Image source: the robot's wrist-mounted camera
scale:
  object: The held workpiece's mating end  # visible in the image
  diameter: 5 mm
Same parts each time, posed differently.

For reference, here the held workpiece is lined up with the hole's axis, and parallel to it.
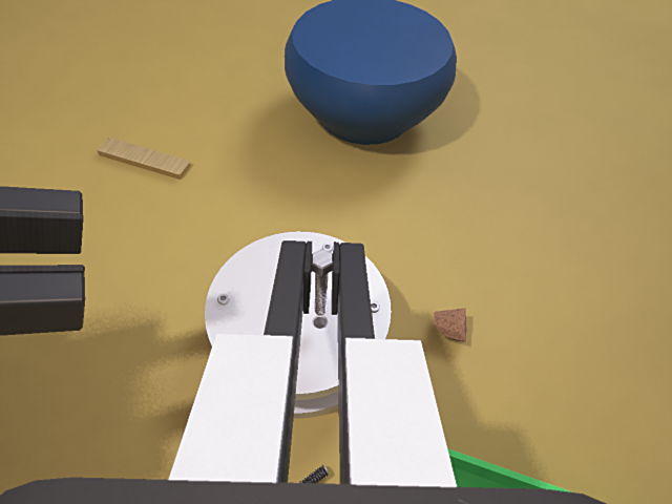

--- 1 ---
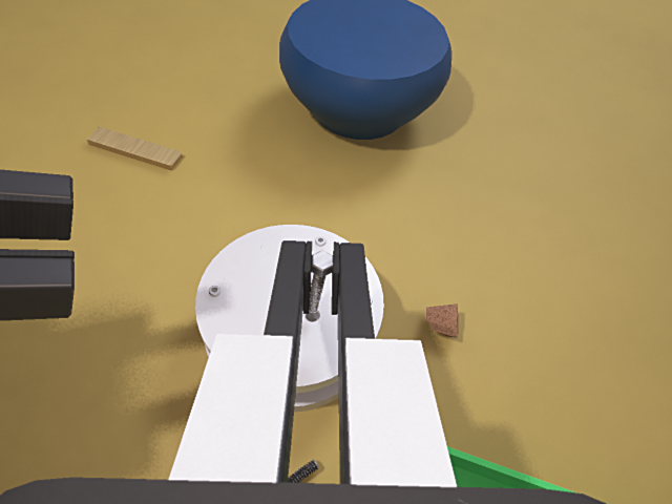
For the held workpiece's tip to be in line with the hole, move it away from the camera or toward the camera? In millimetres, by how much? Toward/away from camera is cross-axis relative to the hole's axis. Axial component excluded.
0 mm
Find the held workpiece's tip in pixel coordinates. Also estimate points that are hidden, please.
(312, 307)

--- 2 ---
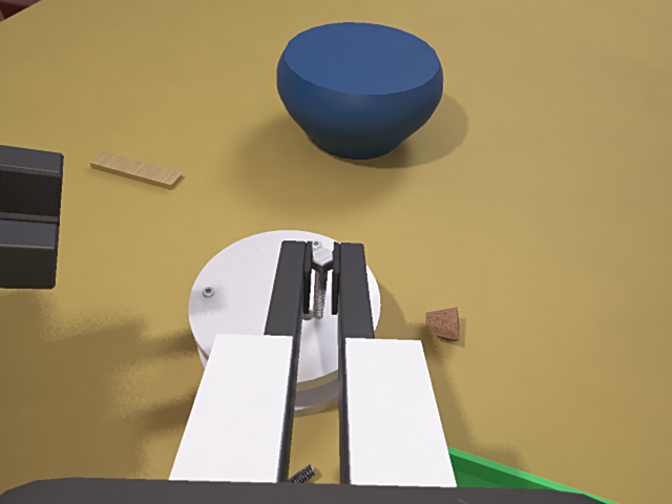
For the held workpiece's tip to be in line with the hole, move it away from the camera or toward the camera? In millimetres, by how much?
2 mm away
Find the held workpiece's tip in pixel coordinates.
(318, 314)

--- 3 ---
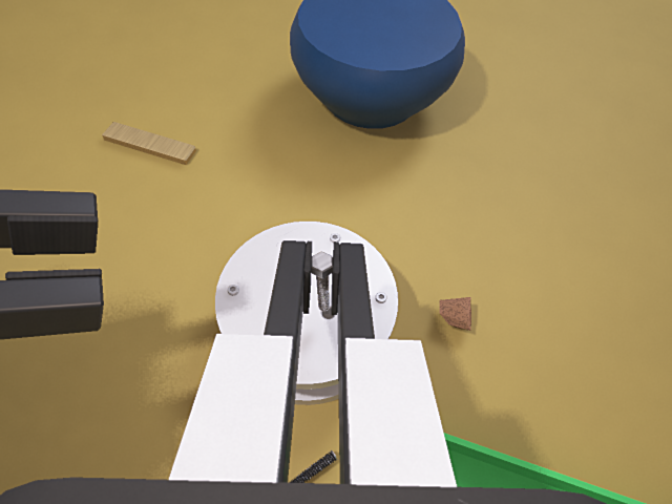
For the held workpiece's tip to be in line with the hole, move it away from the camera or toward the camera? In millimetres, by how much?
2 mm away
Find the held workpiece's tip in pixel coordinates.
(324, 306)

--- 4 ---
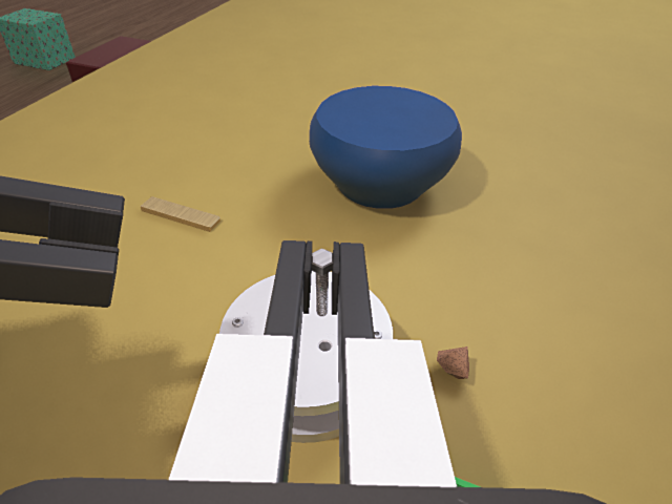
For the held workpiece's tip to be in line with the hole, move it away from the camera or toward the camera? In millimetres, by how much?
4 mm away
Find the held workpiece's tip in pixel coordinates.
(322, 312)

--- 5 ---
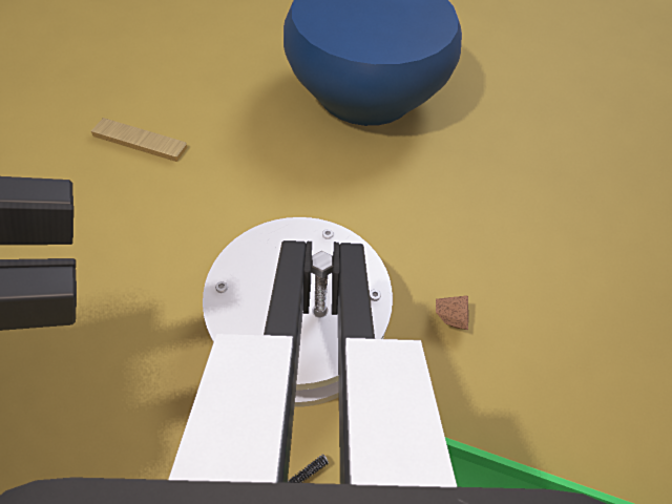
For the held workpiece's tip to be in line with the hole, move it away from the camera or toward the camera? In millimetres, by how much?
0 mm
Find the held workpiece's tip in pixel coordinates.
(320, 307)
